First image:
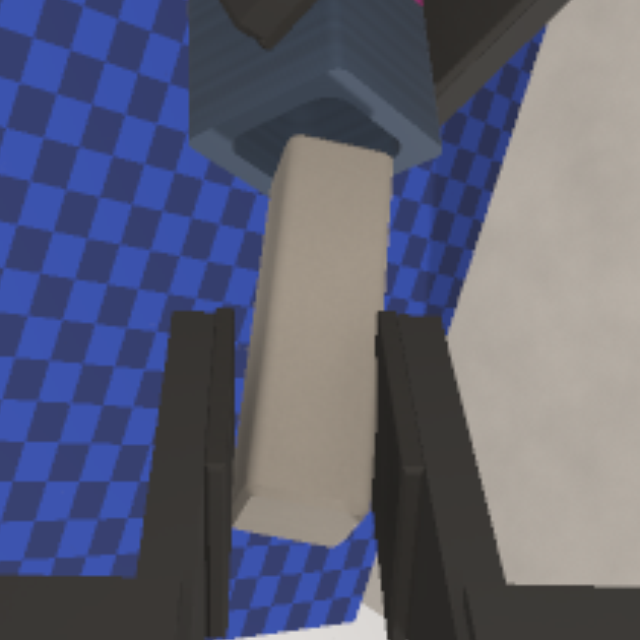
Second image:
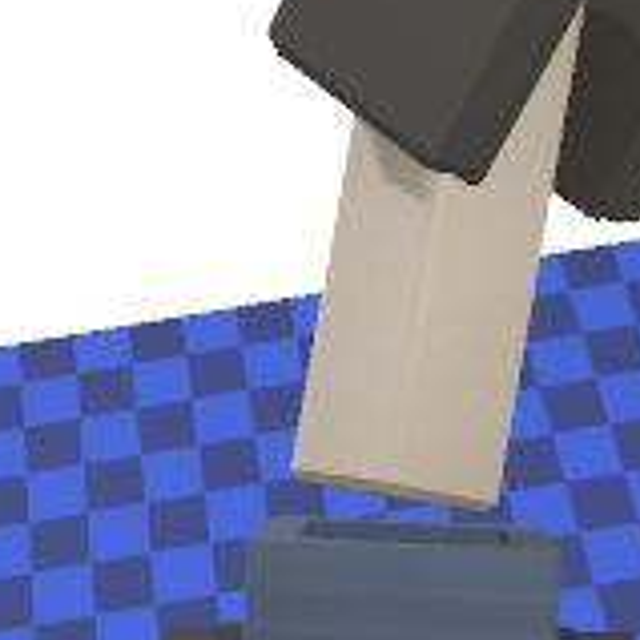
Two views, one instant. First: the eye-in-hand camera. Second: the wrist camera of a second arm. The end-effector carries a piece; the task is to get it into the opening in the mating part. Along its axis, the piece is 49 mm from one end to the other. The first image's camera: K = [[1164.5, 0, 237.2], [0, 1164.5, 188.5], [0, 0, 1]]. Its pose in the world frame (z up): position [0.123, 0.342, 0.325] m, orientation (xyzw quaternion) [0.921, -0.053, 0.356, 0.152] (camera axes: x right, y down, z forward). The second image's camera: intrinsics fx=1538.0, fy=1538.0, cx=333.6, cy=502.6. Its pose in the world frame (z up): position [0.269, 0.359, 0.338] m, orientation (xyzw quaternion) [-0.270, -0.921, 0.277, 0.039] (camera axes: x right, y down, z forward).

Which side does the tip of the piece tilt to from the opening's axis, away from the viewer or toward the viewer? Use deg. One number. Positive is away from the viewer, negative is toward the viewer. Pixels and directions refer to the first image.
3
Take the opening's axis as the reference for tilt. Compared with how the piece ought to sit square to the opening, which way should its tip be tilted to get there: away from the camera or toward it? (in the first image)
Toward it
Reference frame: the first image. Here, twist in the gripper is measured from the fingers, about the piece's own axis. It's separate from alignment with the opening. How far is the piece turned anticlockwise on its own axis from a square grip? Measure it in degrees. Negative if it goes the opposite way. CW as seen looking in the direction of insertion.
-11
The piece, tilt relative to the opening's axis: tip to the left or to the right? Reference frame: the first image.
right
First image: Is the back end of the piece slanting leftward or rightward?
It slants leftward.
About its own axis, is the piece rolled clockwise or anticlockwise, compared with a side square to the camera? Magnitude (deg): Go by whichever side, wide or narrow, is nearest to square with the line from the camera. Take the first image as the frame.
clockwise, 11°
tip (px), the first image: (331, 168)
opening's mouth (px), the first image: (316, 147)
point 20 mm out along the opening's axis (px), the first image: (326, 277)
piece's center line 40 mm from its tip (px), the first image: (302, 446)
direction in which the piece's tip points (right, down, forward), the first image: [0.13, -0.82, 0.56]
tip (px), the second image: (391, 496)
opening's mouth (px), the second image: (406, 532)
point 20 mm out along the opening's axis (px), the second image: (415, 309)
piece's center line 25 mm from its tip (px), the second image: (439, 221)
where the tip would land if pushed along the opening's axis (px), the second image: (390, 532)
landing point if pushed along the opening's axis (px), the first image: (329, 148)
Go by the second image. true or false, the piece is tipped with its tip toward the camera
true
